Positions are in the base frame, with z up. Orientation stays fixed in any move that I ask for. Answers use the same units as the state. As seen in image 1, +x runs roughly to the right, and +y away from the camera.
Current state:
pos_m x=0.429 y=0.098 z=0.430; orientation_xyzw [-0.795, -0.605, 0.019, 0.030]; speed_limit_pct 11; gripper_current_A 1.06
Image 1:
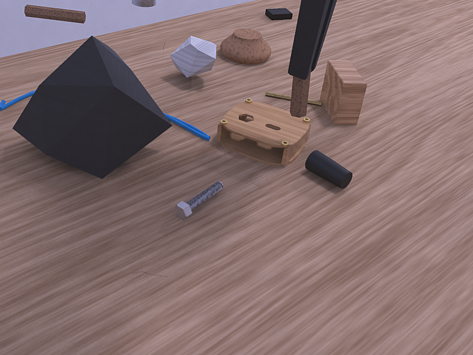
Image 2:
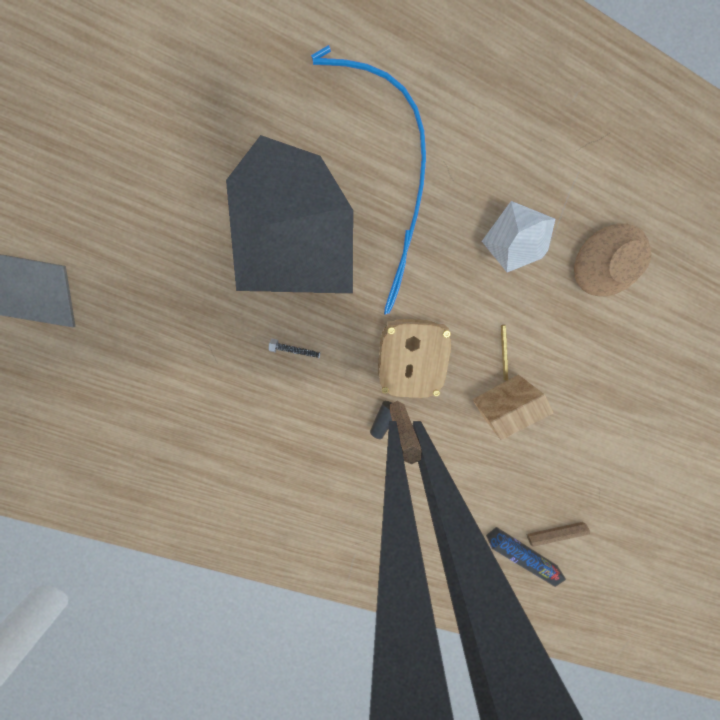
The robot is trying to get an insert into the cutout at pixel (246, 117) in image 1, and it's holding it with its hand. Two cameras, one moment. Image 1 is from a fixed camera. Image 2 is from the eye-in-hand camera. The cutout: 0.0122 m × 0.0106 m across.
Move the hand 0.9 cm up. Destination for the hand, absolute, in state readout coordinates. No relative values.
x=0.429 y=0.098 z=0.439
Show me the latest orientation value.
[-0.795, -0.605, 0.019, 0.030]
